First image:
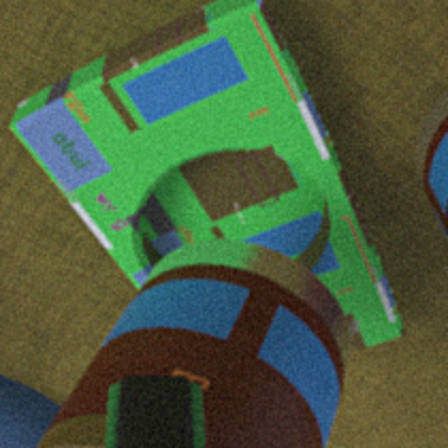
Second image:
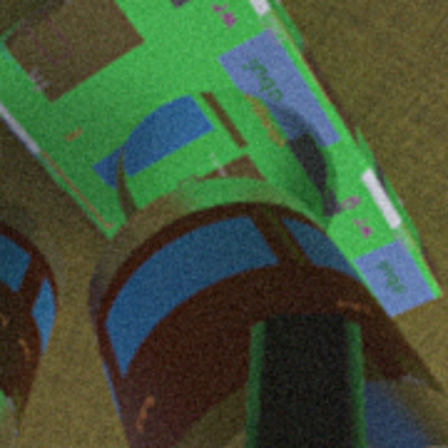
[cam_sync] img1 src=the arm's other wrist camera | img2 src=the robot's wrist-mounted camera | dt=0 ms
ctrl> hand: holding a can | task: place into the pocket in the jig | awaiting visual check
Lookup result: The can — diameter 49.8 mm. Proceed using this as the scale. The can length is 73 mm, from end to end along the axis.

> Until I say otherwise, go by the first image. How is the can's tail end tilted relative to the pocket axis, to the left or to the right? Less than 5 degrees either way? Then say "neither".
left
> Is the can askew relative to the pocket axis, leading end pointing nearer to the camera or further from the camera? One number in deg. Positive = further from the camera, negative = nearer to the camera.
5
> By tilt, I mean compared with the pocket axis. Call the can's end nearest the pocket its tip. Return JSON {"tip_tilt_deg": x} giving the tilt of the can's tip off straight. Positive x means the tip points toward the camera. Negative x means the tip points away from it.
{"tip_tilt_deg": -5}
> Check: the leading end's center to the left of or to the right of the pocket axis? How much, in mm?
right, 0.1 mm
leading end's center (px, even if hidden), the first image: (246, 326)
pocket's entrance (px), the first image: (236, 236)
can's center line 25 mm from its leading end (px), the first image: (210, 404)
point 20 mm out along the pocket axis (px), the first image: (241, 285)
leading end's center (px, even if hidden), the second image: (208, 282)
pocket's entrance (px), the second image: (221, 192)
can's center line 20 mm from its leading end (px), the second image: (240, 344)
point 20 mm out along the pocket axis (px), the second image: (214, 240)
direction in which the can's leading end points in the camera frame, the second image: [-0.39, -0.67, 0.63]
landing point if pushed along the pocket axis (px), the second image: (220, 193)
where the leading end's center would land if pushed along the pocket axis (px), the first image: (236, 236)
